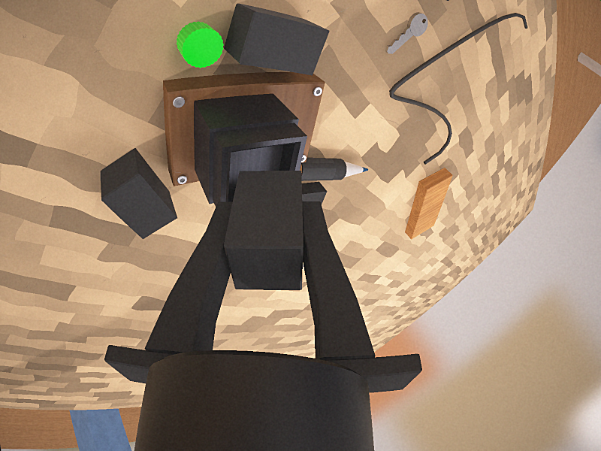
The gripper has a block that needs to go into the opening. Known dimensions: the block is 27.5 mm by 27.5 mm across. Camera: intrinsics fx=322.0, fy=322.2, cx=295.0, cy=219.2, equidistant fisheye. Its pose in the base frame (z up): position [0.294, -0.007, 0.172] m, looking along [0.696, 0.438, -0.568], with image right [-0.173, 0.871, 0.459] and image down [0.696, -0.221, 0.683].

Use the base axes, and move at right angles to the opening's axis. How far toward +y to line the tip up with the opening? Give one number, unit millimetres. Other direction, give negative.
-1.3

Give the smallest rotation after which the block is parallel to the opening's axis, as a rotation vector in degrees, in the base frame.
[-28, 0, 0]

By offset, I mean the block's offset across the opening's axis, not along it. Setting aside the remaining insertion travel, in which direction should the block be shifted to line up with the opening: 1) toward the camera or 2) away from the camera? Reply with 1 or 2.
1

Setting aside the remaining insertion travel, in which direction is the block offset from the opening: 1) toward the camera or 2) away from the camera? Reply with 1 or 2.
2

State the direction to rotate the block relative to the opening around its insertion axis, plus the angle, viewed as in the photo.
clockwise, 10°

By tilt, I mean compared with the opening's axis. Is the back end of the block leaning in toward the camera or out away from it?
toward

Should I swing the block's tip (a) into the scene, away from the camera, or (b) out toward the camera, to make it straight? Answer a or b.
b

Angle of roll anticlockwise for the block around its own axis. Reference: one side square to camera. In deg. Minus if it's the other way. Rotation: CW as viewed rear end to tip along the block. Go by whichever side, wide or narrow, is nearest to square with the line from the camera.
7

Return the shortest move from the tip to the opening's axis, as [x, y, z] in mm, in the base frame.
[-2.7, -1.3, 0.0]

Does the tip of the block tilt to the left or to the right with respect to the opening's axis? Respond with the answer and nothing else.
right

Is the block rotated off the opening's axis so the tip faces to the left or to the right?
right

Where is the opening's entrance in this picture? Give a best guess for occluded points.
[262, 177]

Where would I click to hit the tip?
[271, 193]

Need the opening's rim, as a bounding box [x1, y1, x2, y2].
[229, 145, 296, 208]

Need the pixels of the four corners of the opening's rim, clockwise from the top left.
[232, 154], [296, 145], [286, 195], [229, 208]

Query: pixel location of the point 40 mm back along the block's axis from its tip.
[266, 260]

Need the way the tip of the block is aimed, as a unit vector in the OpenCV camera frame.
[0.00, -0.70, 0.71]

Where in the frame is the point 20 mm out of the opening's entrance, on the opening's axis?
[279, 204]

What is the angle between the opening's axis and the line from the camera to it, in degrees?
46 deg

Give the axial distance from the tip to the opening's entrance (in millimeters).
9.4 mm

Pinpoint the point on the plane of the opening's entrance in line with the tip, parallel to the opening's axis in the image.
[263, 181]

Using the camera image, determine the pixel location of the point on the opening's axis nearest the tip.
[270, 189]
